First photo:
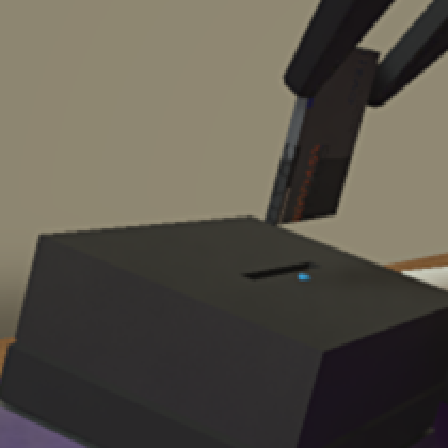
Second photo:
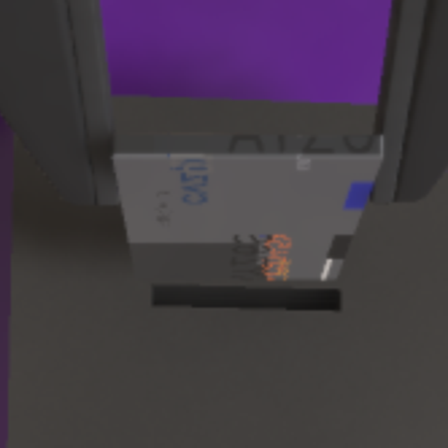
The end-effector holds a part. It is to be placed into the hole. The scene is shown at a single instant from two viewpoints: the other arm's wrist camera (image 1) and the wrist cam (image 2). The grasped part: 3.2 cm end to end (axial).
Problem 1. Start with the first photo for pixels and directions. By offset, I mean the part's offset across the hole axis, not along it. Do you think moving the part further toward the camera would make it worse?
No
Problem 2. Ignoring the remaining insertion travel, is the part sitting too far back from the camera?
Yes.
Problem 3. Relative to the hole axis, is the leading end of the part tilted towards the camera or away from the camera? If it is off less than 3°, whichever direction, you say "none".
none
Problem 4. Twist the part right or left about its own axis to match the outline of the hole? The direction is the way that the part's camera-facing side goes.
left
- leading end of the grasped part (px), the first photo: (302, 219)
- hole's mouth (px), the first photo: (283, 270)
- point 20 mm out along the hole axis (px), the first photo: (313, 164)
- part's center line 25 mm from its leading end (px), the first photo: (338, 84)
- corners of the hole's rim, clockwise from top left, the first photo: (239, 274), (310, 261), (323, 266), (253, 280)
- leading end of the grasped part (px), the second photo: (236, 271)
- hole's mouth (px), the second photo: (246, 297)
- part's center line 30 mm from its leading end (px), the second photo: (247, 155)
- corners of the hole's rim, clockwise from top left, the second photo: (151, 283), (341, 289), (341, 311), (150, 305)
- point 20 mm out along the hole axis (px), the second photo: (251, 238)
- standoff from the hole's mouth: 9.7 mm
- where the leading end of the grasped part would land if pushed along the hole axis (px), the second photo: (234, 297)
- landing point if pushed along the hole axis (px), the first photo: (288, 269)
